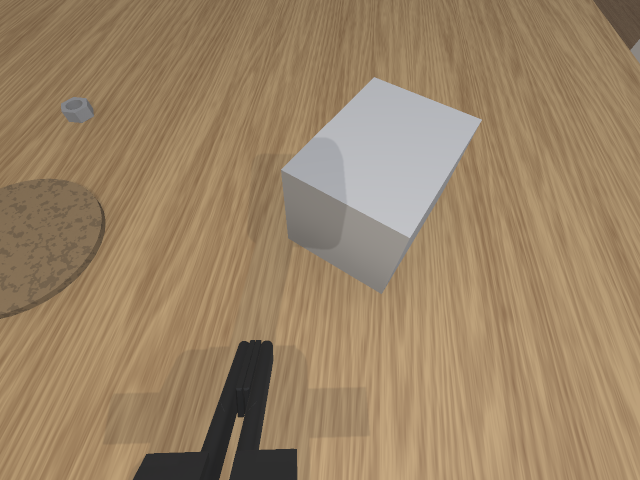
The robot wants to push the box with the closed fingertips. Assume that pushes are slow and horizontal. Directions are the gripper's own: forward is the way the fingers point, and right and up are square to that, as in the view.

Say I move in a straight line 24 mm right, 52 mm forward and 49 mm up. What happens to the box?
It slides, and turns clockwise by about 15° (seen from above).

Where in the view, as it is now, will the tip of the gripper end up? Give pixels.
(314, 208)

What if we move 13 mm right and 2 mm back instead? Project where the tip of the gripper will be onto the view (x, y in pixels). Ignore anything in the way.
(289, 354)

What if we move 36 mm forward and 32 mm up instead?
(264, 247)

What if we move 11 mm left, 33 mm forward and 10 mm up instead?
(243, 292)

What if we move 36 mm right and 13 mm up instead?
(348, 320)
